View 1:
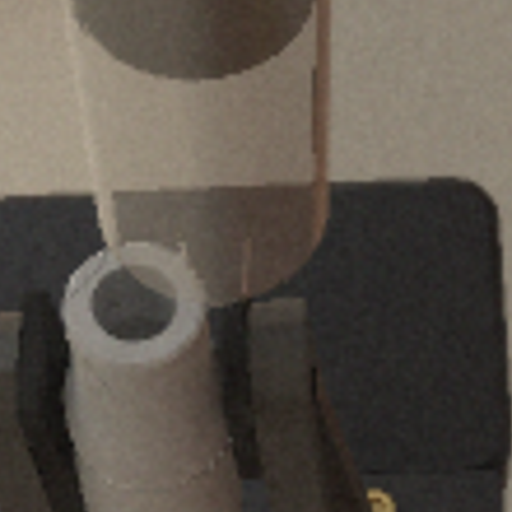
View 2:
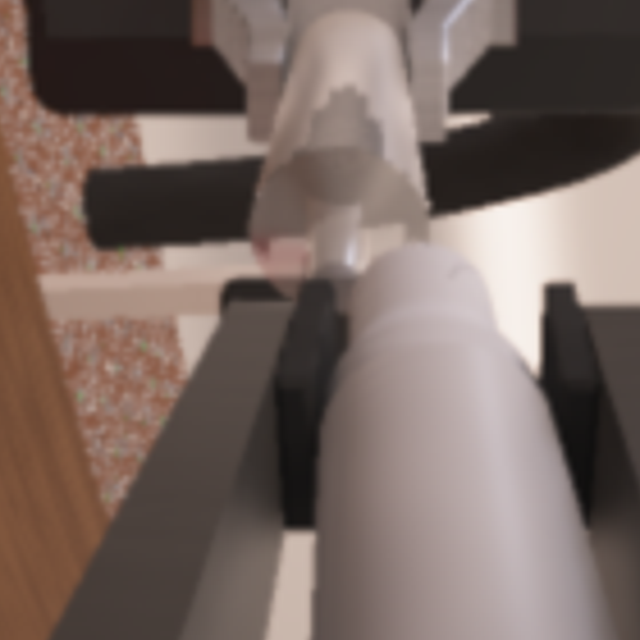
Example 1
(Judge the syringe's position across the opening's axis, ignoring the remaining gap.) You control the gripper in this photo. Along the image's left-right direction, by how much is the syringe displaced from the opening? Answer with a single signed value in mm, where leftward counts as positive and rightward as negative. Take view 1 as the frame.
-6.6 mm
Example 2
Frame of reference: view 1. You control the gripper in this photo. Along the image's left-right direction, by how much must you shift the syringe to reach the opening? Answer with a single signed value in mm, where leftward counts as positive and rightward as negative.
+6.6 mm
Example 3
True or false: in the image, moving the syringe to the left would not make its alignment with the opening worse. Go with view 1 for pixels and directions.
True
